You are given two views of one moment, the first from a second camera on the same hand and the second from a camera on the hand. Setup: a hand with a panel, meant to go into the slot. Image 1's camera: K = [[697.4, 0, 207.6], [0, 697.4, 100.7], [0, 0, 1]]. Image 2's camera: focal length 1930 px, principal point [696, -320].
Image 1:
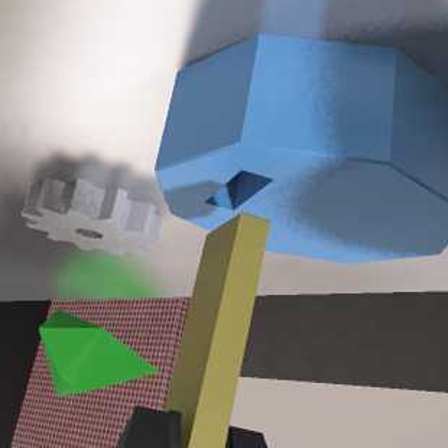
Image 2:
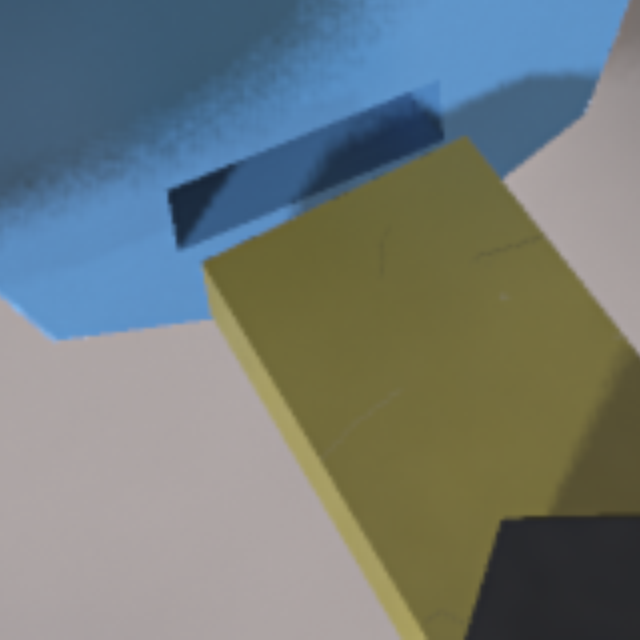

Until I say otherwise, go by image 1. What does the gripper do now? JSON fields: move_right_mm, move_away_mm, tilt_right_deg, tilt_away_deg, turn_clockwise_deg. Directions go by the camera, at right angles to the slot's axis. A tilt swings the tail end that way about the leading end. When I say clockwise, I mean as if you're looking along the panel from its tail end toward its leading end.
{"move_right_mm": -1.2, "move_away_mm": 0.4, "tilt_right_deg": 3, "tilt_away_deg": -2, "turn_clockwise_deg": 1}
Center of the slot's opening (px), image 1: [237, 191]
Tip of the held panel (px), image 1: [236, 228]
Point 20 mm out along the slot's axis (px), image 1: [221, 284]
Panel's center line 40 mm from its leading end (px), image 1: [189, 435]
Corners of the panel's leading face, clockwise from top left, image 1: [206, 234], [241, 211], [270, 221], [232, 242]
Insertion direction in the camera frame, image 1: [0.18, -0.87, 0.46]
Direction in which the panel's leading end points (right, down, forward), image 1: [0.23, -0.87, 0.43]
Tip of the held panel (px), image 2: [340, 221]
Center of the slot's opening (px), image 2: [311, 164]
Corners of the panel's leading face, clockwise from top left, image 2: [200, 260], [465, 133], [468, 185], [209, 312]
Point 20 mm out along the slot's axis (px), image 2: [413, 327]
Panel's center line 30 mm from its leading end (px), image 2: [532, 500]
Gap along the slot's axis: 8.0 mm
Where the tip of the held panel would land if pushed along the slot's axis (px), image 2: [302, 158]
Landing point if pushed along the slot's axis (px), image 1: [242, 192]
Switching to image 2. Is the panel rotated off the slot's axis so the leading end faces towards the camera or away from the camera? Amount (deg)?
Towards, 3 degrees
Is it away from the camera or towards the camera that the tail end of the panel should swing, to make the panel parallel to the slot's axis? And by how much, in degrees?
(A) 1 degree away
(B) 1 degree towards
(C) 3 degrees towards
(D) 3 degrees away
C
